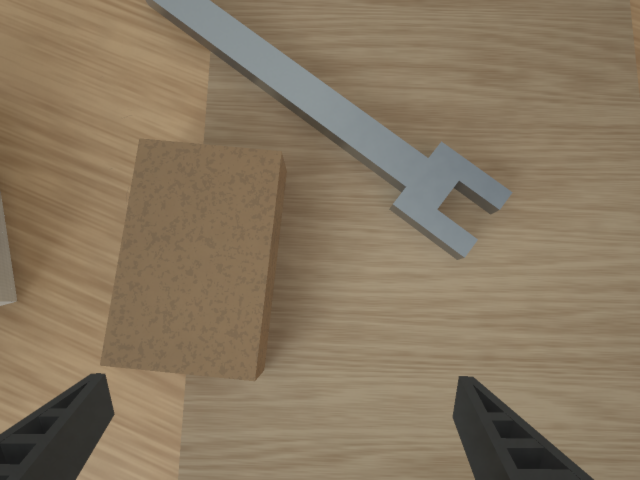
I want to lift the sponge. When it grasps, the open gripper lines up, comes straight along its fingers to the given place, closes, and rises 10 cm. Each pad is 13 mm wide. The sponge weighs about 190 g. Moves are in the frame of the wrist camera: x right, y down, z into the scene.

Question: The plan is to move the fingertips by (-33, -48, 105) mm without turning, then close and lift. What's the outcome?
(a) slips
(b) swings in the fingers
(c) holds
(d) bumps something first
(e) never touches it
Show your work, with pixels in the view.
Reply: Open fingertips: (151, 224) and (324, 225)
Their height above the table: 14 mm
Way in: a finger hits the sponge at (135, 252).
Answer: d

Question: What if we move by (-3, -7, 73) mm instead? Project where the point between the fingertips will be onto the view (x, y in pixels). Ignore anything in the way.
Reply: (291, 316)

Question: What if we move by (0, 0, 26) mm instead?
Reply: (289, 364)
